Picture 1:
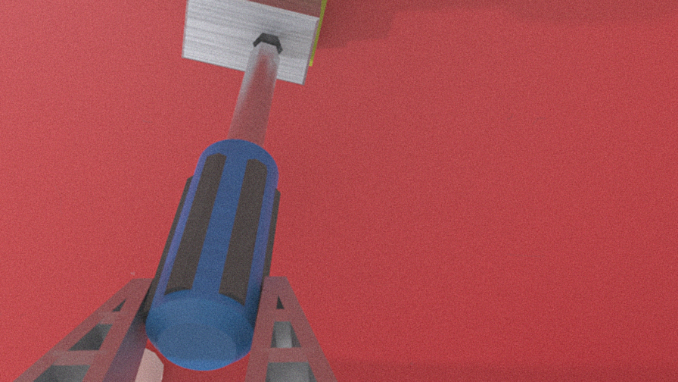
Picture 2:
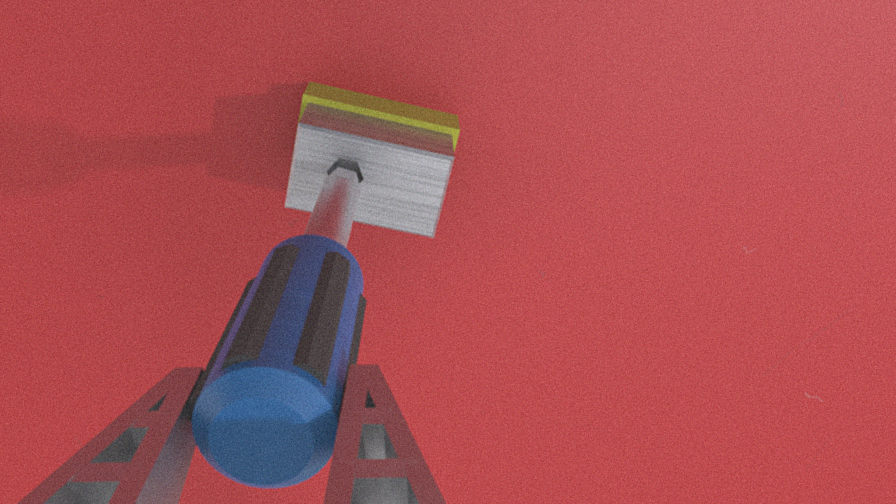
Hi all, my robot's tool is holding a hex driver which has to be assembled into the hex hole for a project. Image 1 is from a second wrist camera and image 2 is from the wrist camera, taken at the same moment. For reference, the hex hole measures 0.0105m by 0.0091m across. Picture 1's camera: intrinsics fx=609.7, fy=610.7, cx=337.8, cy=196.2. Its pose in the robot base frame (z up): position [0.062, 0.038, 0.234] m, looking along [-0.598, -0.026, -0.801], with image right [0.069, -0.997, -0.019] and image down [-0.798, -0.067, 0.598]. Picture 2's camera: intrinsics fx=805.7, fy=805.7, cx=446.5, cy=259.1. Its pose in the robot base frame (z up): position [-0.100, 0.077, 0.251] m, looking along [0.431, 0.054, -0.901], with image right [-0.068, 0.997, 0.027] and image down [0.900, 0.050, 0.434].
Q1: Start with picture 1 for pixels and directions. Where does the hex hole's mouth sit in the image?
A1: [267, 46]
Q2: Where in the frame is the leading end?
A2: [265, 54]
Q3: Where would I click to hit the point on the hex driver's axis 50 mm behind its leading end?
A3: [245, 140]
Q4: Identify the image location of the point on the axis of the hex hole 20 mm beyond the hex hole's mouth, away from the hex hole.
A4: [260, 72]
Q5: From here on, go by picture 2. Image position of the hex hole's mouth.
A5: [345, 175]
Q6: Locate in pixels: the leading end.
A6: [343, 183]
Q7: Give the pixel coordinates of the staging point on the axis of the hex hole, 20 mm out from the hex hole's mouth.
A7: [338, 201]
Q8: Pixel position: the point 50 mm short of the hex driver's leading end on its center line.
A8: [320, 254]
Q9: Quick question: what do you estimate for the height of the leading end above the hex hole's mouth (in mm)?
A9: 7 mm
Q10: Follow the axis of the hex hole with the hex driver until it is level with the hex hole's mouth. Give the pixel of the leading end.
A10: [345, 175]
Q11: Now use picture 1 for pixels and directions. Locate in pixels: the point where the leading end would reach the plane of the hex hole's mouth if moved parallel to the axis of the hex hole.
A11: [267, 46]
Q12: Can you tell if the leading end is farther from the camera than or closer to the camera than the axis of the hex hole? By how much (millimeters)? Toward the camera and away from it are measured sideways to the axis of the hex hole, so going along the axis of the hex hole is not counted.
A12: 0 mm
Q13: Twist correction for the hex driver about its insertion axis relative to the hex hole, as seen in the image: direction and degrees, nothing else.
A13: counterclockwise 5°
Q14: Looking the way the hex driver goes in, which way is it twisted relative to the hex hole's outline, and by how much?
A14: Clockwise, 5°
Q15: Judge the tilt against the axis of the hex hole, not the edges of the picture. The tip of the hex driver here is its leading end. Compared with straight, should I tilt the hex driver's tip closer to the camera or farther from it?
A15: Farther from the camera.
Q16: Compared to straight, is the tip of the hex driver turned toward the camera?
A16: Yes
